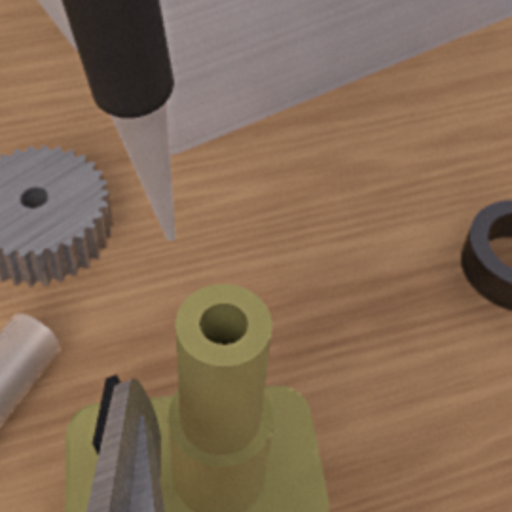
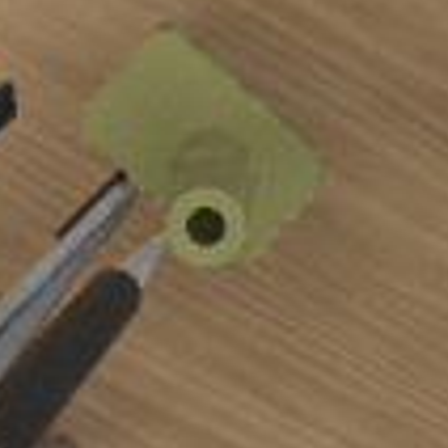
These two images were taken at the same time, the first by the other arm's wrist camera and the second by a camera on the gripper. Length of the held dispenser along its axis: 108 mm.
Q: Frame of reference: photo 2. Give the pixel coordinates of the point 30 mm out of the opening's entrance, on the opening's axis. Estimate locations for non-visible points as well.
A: (201, 273)
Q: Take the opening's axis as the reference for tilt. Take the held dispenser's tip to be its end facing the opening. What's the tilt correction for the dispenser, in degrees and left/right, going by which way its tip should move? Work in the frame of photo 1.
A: 5° left
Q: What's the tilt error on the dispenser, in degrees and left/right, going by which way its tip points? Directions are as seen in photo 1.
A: 5° right
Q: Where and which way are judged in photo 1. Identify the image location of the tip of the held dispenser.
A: (170, 236)
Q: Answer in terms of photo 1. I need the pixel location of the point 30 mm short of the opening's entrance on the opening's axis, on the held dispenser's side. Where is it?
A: (228, 183)
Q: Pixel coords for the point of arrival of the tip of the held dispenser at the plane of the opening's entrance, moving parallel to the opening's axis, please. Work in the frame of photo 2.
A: (171, 204)
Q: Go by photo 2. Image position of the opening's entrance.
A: (206, 227)
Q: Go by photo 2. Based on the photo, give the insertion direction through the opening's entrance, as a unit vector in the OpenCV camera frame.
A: [0.02, -0.15, 0.99]
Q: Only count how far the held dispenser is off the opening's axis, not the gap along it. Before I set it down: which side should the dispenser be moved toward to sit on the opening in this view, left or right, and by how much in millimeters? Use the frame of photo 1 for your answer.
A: Right, 7.0 millimeters
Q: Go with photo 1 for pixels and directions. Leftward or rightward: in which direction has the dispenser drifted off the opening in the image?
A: Leftward
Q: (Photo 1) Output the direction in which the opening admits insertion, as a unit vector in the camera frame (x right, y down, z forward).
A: [-0.02, 0.67, 0.75]
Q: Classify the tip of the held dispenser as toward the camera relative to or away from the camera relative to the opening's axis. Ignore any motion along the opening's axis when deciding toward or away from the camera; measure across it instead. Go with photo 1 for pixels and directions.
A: Toward
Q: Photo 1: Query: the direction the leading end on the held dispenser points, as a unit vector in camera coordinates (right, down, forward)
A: [0.07, 0.53, 0.84]
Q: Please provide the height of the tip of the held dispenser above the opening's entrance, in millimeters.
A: 22.2 mm
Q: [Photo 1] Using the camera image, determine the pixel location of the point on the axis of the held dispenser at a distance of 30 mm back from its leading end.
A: (130, 77)
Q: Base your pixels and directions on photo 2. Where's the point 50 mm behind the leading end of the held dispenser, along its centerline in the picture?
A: (66, 351)
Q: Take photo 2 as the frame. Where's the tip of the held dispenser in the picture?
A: (164, 235)
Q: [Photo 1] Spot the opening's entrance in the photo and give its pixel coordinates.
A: (223, 323)
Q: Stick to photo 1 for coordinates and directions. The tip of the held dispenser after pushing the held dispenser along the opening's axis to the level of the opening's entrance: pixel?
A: (175, 334)
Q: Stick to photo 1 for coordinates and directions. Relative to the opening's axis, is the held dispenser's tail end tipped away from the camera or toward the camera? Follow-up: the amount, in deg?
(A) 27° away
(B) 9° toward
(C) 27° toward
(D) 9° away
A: B
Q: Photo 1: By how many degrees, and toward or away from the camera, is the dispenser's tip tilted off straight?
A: 9 degrees, away from the camera.
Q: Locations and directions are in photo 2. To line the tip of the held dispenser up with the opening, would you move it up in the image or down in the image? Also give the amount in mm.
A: Down, 4.0 mm
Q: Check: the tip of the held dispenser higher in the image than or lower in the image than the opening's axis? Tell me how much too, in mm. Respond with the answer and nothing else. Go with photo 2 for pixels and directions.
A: Higher, 4.0 mm
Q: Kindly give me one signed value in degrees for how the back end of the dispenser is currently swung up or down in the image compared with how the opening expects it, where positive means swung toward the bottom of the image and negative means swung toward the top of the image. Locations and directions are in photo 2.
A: +3°
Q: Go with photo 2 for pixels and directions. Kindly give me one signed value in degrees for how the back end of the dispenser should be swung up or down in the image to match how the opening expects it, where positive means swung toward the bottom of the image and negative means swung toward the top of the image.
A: -3°
